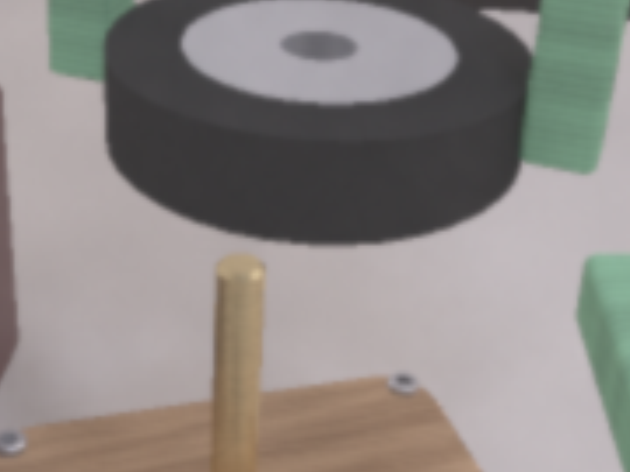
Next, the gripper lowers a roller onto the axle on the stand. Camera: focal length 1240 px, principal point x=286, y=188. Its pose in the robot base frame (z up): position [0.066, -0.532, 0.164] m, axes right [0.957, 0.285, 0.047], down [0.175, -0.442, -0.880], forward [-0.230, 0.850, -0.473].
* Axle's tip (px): x=240, y=263
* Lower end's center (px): x=313, y=142
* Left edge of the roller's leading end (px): x=107, y=133
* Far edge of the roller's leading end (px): x=312, y=63
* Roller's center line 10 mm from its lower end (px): x=317, y=71
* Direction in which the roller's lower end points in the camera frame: [-0.05, 0.88, 0.48]
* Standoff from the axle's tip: 29 mm
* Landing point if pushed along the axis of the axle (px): x=301, y=330
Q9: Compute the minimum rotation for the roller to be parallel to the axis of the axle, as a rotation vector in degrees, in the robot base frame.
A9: [0, 0, 0]
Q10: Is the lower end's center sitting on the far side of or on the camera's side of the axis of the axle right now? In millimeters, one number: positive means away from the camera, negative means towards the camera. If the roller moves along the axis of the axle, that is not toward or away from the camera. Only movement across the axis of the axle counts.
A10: -17
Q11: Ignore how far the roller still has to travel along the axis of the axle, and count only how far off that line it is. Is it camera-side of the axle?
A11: Yes.
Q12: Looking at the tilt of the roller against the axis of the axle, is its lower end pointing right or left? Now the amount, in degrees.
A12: 0°
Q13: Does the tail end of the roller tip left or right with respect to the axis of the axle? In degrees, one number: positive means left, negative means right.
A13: 0
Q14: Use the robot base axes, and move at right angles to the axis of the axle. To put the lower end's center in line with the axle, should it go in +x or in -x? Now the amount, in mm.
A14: 14 mm -x
